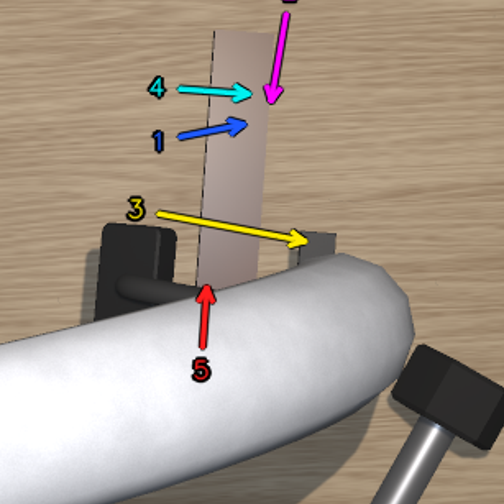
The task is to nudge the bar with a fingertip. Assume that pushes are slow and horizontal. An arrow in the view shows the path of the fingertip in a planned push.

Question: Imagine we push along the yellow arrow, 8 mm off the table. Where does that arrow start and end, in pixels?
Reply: From (158, 213) to (304, 241)

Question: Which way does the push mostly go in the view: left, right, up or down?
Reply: right

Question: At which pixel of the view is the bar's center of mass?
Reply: (233, 177)

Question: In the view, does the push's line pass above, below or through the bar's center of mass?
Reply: Below it

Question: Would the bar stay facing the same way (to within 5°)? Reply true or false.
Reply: false
